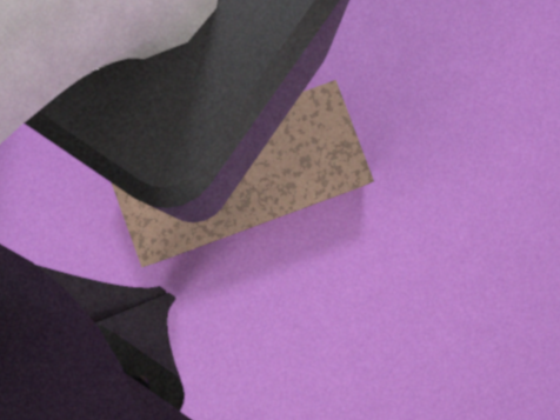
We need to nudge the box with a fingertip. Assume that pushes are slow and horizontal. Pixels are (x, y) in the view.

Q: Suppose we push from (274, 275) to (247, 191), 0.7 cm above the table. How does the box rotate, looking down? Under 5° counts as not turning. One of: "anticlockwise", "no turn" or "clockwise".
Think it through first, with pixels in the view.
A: In the view, it goes mostly up.
The center of mass is at (241, 176).
The push's line passes through the center of mass.
Pushing up, through the center of mass, slides it with almost no turn.
Answer: no turn
